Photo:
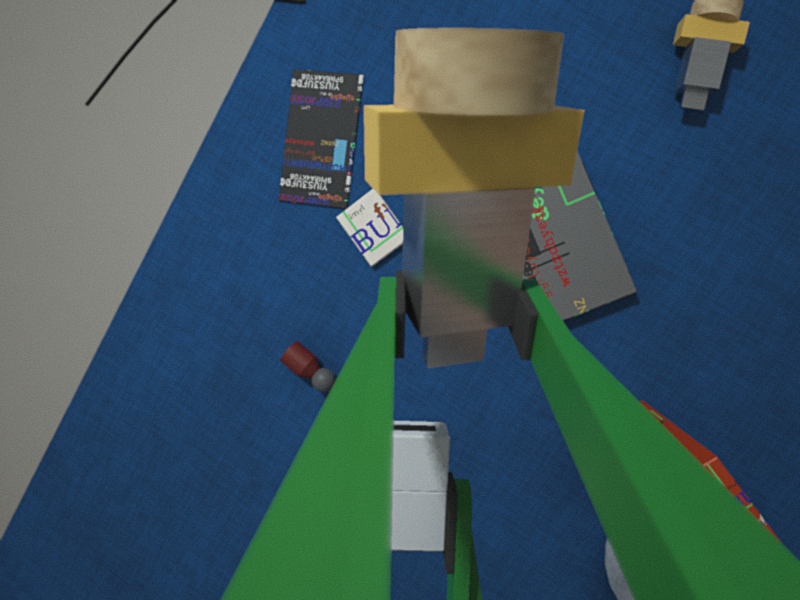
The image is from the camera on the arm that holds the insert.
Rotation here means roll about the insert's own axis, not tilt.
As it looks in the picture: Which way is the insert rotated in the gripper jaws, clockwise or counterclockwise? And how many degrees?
counterclockwise, 15°
